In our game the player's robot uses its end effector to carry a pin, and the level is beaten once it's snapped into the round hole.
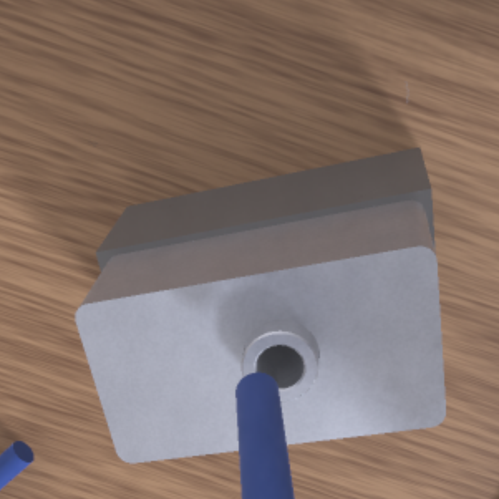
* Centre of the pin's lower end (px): (257, 392)
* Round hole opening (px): (279, 368)
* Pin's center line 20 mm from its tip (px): (262, 441)
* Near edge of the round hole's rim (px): (283, 346)
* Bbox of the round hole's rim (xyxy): [255, 345, 303, 389]
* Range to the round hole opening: 18.9 cm
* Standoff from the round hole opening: 8 mm
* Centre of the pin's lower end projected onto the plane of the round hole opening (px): (260, 375)

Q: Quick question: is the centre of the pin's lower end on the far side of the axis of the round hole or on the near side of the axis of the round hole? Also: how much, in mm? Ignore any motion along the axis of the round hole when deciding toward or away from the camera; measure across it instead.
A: 2 mm to the far side

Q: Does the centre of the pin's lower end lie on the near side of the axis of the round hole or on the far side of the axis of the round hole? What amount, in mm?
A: 2 mm to the far side

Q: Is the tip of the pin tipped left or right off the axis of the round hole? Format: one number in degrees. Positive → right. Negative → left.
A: -7.4

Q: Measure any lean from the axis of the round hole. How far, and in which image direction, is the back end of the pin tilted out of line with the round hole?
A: 7.4° to the right

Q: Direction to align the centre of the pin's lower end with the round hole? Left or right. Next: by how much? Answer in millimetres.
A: 4 mm right
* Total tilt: 7.4°
